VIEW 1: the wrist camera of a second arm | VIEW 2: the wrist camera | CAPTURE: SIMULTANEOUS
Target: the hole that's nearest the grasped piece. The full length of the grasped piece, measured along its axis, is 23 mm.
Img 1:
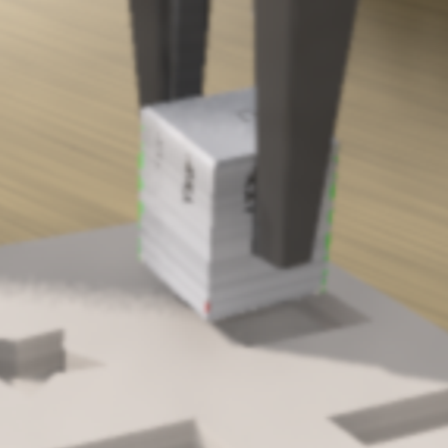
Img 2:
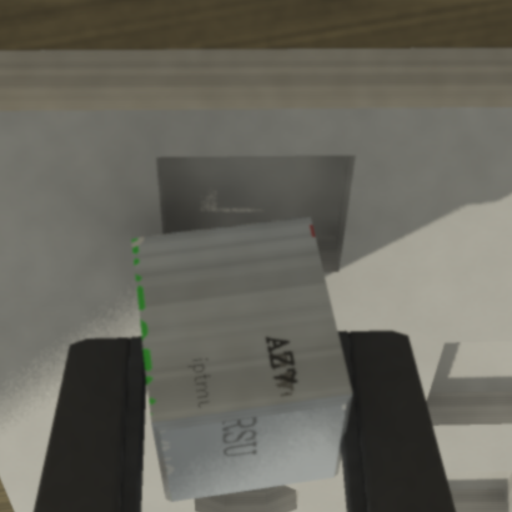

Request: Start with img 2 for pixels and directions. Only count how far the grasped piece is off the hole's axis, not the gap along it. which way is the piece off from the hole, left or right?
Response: left
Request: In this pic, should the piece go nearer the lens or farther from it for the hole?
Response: Nearer
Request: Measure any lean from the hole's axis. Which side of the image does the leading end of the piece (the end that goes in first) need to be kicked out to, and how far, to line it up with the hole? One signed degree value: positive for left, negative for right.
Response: -7°
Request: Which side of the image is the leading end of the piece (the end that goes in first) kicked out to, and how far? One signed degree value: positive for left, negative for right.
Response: 7°
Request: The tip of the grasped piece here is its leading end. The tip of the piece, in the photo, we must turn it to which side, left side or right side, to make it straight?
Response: right
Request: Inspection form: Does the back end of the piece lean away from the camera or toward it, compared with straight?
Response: The back end leans 2° away from the camera.
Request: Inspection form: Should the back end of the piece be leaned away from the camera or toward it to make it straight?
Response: The back end should be leaned 2° toward the camera.
